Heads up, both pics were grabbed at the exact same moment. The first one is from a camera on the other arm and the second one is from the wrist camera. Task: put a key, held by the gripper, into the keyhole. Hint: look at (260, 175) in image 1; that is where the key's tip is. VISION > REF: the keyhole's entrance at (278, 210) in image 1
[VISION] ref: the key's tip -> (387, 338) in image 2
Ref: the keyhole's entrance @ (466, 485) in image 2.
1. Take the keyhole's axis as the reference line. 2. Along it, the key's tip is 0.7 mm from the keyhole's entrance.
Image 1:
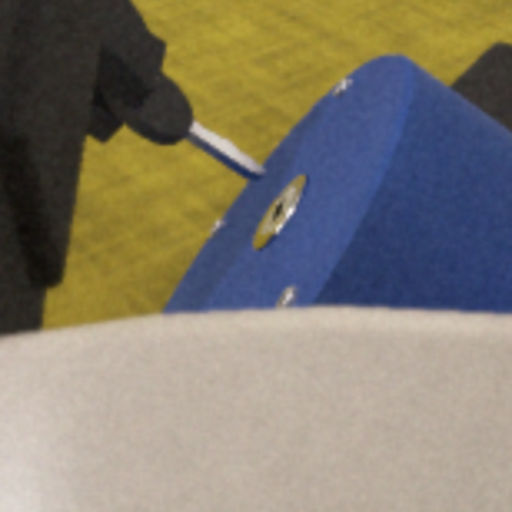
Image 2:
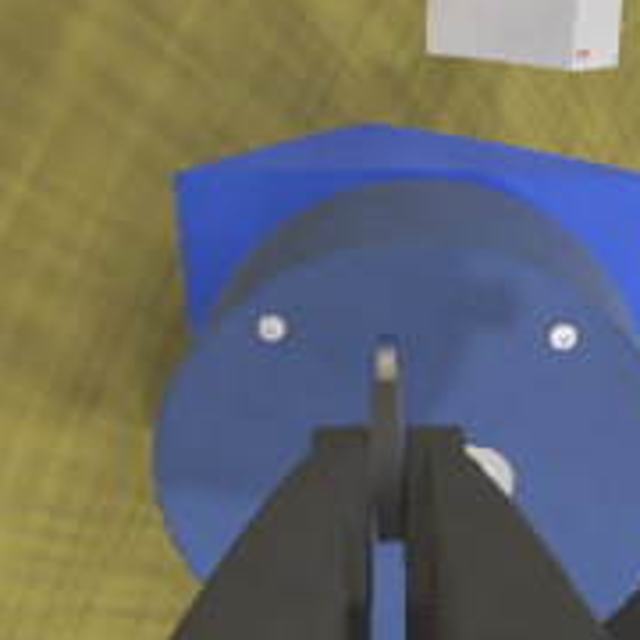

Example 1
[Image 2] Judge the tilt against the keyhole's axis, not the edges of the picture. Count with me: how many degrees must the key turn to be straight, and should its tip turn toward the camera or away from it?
8 degrees, away from the camera.
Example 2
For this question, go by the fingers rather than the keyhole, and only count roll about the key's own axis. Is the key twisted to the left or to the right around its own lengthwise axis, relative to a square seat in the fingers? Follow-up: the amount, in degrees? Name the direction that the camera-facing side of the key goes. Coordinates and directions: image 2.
Unclear from this view: somewhere between 23° left and 10° right. I'd look again from closer, or from another side.
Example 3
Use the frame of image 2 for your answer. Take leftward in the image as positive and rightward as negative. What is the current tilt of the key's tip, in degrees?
4°
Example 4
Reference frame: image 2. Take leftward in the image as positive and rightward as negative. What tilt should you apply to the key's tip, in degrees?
-4°
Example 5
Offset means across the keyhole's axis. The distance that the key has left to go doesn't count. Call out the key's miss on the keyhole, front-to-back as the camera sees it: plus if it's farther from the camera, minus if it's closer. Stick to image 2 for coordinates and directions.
-31 mm
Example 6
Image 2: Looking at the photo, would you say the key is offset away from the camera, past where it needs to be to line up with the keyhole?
No
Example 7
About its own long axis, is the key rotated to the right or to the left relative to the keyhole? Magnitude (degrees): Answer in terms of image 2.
Can't tell exactly from this view: probably between 19° left and 14° right. A closer look or another angle would help.
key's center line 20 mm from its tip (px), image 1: (193, 130)
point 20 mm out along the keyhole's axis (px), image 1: (201, 157)
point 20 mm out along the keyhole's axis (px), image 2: (468, 550)
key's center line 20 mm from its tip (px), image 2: (387, 407)
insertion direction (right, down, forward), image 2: [0.07, -0.59, 0.80]
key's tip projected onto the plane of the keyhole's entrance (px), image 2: (387, 336)
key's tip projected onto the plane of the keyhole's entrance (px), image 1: (263, 176)
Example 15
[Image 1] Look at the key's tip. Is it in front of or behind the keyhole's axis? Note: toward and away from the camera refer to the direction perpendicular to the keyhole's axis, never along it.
behind
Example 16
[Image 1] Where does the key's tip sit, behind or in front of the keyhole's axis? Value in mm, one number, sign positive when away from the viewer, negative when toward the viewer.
35
